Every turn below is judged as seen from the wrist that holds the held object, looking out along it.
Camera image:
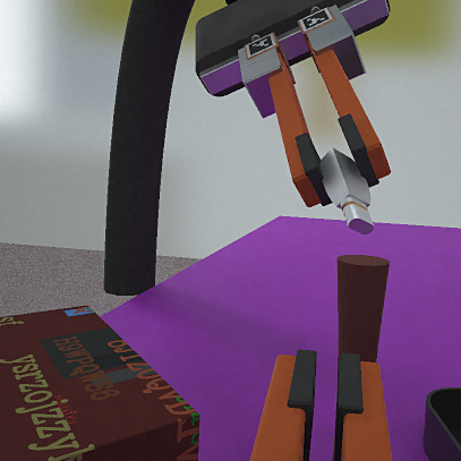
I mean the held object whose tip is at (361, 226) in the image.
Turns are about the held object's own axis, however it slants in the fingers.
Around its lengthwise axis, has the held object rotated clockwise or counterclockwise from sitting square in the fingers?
clockwise
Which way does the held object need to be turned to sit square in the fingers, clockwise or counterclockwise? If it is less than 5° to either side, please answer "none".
counterclockwise
